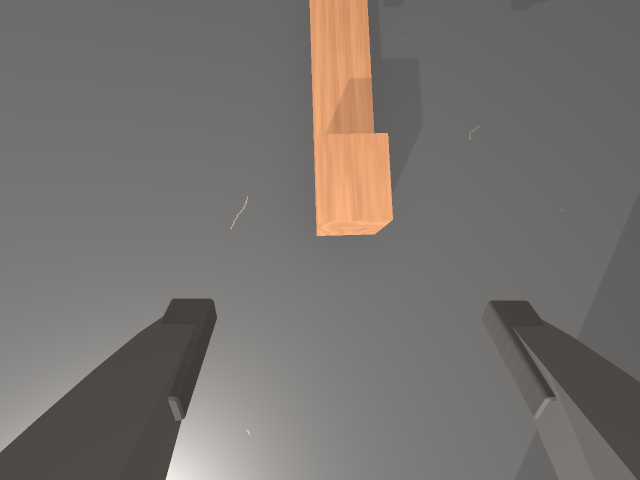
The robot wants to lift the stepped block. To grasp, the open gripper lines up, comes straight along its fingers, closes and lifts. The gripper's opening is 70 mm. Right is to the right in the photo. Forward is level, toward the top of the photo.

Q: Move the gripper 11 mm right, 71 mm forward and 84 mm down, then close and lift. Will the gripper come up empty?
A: Yes
